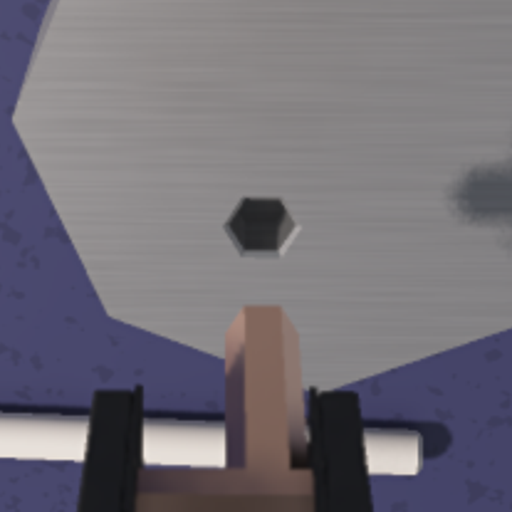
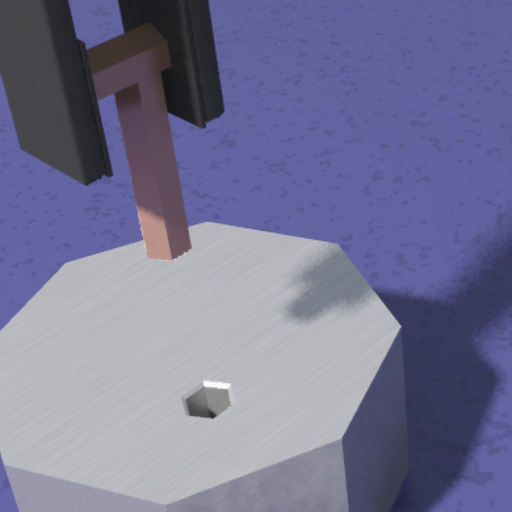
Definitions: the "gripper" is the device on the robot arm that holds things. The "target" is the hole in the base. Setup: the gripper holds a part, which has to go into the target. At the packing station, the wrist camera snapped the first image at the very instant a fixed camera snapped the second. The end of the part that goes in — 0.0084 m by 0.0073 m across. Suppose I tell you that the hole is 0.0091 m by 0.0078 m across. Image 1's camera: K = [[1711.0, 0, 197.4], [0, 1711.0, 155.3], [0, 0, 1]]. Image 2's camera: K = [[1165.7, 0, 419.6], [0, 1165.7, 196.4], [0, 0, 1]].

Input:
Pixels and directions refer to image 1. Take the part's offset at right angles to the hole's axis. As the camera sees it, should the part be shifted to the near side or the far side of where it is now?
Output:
the far side
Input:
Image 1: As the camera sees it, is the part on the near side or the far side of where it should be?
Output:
the near side
